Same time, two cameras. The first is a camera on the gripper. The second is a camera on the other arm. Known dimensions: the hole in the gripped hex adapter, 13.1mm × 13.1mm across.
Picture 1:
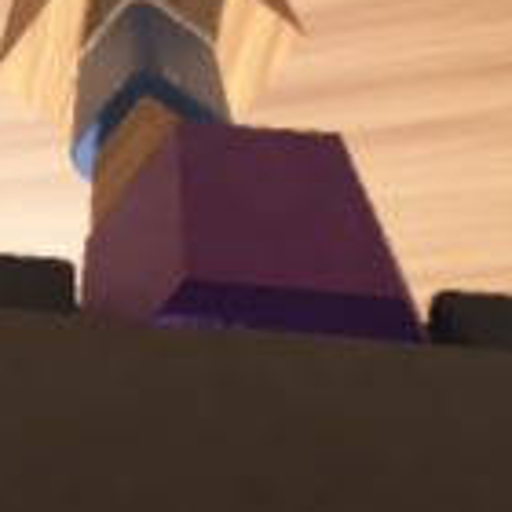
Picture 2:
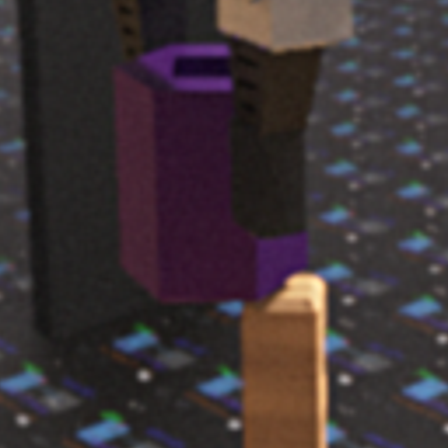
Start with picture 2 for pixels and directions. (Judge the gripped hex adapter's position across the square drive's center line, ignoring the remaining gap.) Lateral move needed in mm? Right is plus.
11 mm
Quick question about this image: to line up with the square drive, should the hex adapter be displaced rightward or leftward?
It should be displaced rightward.
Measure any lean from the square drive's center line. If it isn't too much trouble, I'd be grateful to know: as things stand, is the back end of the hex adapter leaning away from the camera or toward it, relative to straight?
Toward
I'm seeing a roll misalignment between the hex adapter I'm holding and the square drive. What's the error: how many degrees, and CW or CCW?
3.2° CCW
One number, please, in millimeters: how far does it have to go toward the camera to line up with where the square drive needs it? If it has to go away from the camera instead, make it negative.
+1 mm
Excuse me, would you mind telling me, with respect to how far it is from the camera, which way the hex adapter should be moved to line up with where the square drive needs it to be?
Nearer the camera
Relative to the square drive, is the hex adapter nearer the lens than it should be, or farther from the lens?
Farther
